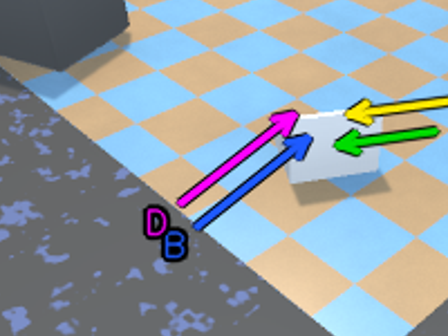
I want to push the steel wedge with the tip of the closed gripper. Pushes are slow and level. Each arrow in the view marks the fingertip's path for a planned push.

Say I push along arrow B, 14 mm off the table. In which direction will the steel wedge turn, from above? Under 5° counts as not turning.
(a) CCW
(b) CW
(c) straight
c
